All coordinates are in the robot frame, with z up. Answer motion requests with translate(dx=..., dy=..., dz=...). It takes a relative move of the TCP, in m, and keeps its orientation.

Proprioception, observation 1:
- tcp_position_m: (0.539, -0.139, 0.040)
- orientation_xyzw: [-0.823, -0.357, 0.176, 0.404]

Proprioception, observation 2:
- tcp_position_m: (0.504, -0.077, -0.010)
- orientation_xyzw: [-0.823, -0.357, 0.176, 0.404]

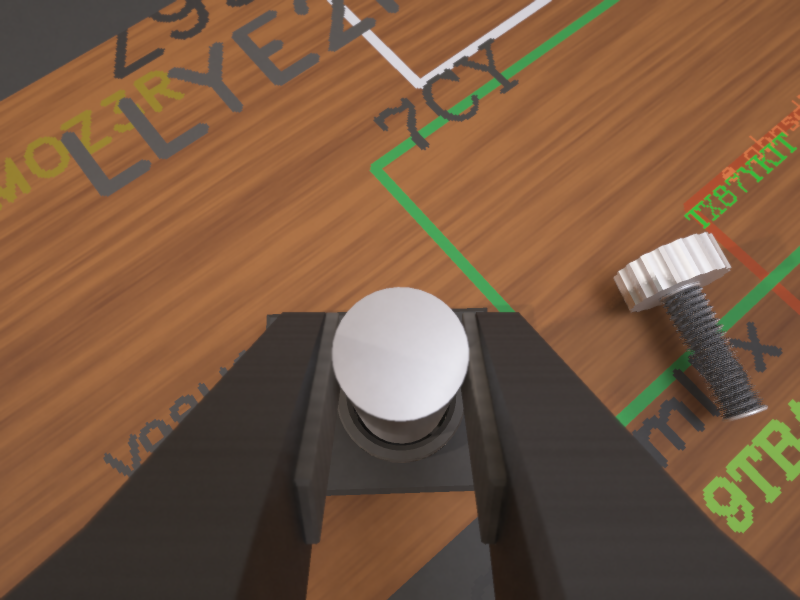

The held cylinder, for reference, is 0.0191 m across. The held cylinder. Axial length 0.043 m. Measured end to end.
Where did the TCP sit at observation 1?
(0.539, -0.139, 0.040)

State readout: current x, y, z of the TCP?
(0.504, -0.077, -0.010)

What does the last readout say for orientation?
[-0.823, -0.357, 0.176, 0.404]
